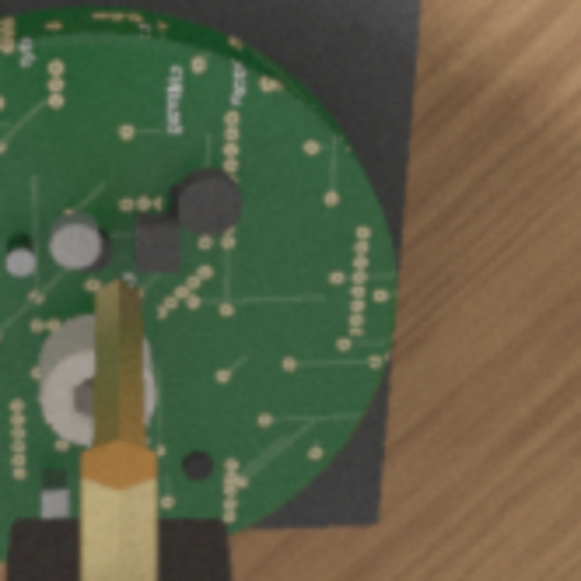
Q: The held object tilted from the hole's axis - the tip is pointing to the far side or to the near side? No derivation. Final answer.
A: far side

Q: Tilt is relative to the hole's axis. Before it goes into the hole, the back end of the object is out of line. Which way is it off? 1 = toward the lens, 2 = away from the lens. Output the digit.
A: 1

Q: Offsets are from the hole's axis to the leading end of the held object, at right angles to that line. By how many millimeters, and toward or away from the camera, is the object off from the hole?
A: 14.3 mm toward the camera.

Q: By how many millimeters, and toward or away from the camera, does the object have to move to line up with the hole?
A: 14.3 mm away from the camera.

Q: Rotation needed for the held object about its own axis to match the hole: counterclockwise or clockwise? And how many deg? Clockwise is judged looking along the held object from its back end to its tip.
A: 0 degrees

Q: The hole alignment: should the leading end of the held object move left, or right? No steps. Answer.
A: left
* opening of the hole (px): [98, 400]
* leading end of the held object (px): [119, 300]
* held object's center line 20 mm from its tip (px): [119, 396]
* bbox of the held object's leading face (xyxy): [96, 278, 141, 322]
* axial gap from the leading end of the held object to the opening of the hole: 1.5 mm
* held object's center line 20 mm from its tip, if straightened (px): [131, 402]
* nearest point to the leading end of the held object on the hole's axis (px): [99, 407]
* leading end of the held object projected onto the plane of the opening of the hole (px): [118, 293]
